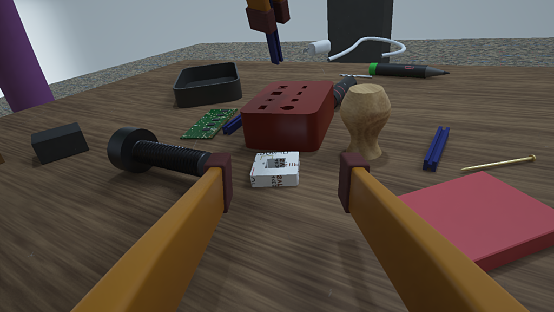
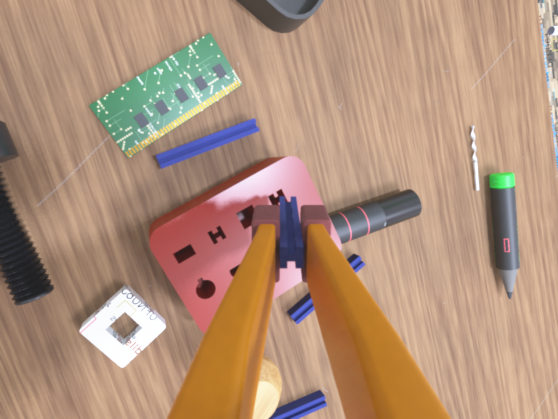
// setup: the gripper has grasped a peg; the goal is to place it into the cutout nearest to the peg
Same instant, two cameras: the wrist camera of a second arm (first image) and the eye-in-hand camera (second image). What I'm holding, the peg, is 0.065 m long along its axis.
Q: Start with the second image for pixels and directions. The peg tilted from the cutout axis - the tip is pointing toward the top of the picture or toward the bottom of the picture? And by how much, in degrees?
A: 16° up
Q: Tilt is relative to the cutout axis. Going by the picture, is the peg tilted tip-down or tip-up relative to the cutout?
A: tip-up
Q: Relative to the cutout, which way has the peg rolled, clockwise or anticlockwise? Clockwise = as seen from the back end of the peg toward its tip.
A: Clockwise
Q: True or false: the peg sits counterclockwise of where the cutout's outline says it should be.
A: False.
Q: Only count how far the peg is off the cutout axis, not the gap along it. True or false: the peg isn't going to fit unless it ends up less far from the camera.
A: False
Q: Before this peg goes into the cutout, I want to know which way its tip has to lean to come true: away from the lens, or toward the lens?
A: Toward the lens
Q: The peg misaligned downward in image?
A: Yes
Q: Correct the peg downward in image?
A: No
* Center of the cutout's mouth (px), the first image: [282, 87]
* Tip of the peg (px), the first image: [277, 61]
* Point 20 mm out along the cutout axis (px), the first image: [280, 68]
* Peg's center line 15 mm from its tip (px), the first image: [274, 48]
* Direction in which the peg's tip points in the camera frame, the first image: [0.17, 0.64, 0.75]
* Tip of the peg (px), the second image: [287, 204]
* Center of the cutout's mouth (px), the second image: [278, 199]
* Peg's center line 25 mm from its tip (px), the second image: [288, 220]
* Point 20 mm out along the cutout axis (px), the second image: [290, 202]
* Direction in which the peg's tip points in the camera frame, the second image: [0.00, -0.31, 0.95]
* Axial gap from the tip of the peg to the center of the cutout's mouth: 27.3 mm
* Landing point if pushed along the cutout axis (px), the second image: [271, 199]
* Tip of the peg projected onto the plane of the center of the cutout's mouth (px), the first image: [280, 88]
